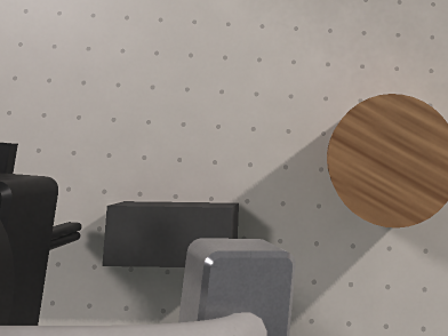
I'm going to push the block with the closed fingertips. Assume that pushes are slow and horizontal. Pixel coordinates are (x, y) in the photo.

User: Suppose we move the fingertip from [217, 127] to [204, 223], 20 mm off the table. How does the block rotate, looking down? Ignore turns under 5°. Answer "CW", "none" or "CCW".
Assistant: CW
